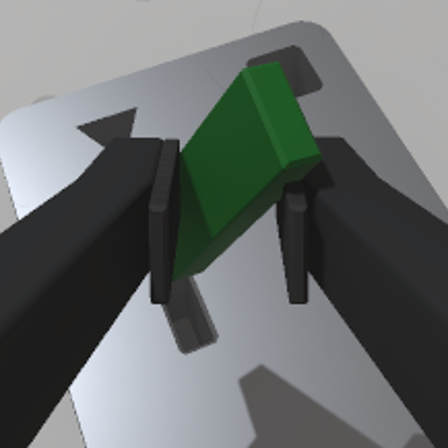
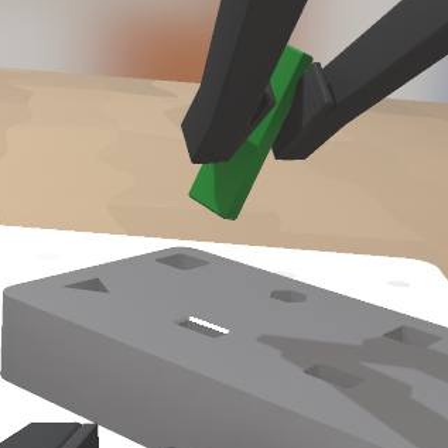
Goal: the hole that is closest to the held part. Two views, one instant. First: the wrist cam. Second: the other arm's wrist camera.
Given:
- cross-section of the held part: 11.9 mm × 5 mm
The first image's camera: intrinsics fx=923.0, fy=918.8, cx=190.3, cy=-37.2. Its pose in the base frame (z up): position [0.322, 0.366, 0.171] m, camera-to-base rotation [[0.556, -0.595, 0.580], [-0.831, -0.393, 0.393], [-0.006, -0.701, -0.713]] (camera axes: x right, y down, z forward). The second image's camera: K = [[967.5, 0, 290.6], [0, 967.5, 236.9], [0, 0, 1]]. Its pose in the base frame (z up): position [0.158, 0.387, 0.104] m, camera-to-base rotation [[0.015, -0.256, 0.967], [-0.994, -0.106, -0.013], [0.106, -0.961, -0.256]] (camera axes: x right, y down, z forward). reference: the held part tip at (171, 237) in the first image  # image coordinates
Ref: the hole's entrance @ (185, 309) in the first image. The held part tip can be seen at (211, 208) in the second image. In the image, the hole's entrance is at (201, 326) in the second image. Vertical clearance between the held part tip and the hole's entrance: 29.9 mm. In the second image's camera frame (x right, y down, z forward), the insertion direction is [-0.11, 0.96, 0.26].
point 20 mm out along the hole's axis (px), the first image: (184, 252)
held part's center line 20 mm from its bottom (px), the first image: (219, 183)
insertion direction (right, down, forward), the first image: [0.01, 0.70, 0.71]
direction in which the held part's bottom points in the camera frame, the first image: [-0.31, 0.56, 0.77]
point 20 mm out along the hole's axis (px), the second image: (208, 246)
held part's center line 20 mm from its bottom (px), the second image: (249, 129)
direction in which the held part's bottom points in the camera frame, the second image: [-0.44, 0.88, 0.18]
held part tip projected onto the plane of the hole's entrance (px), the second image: (200, 331)
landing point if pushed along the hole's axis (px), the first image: (175, 326)
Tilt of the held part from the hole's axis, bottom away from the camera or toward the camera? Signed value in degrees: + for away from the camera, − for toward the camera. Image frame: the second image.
-2
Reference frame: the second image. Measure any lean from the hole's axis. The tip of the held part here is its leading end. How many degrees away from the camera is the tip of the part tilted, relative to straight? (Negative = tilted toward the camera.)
-2°
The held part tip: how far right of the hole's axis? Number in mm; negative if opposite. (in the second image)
0
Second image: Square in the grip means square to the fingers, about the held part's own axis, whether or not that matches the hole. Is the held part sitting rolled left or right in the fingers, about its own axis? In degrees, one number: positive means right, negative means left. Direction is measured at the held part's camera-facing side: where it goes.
22
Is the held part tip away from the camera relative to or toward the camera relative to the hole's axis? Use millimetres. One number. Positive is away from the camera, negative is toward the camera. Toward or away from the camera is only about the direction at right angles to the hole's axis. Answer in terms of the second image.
-3
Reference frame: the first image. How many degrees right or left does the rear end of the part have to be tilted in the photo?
18° left.
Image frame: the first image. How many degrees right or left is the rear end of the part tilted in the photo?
18° right.
